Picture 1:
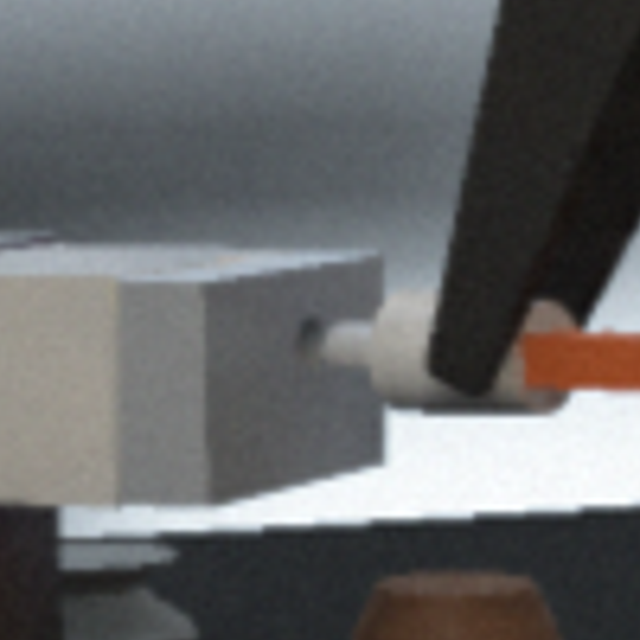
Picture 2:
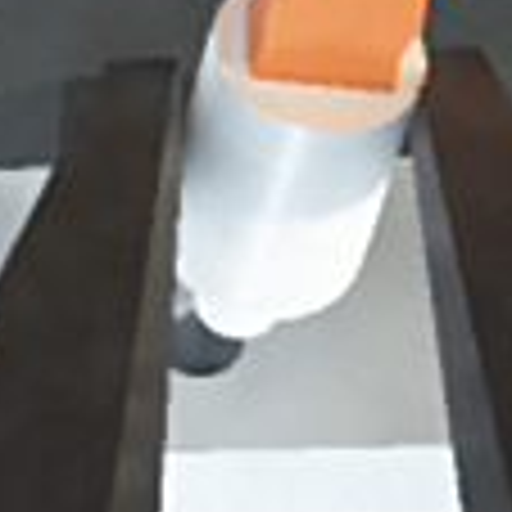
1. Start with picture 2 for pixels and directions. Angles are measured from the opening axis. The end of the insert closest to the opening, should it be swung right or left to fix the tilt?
It should be swung right.
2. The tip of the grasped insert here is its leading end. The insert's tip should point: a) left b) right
b
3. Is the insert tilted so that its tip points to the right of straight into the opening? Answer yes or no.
no
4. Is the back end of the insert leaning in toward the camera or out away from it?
toward
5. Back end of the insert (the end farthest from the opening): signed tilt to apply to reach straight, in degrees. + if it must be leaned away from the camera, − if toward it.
2°
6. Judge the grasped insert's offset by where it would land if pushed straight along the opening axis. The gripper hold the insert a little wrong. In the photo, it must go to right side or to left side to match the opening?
Left side
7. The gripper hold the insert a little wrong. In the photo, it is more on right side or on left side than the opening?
Right side
